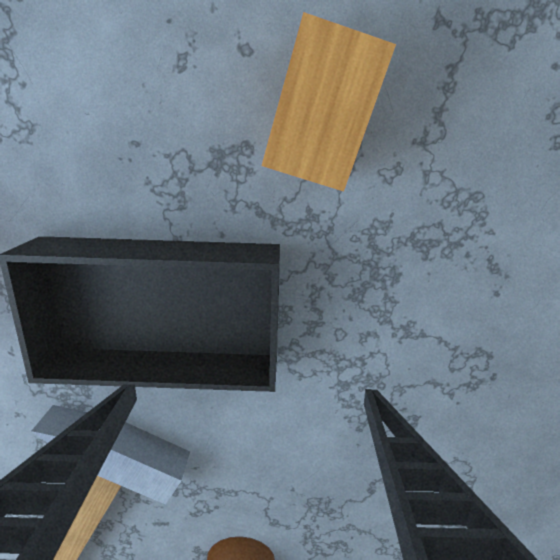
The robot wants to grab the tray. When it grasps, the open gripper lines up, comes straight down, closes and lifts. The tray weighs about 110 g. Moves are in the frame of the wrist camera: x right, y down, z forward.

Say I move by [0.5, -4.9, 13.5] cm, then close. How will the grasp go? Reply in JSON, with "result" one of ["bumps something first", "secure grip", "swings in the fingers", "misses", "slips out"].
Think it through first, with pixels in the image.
Open fingertips: [221, 253] and [327, 255]
Their height above the table: 2.3 cm
Way in: a finger hits the tray at [216, 261].
Answer: {"result": "bumps something first"}

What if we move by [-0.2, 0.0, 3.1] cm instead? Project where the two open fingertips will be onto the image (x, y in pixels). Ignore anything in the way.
[160, 368] and [341, 372]

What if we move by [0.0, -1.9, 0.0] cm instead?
[136, 326] and [364, 330]
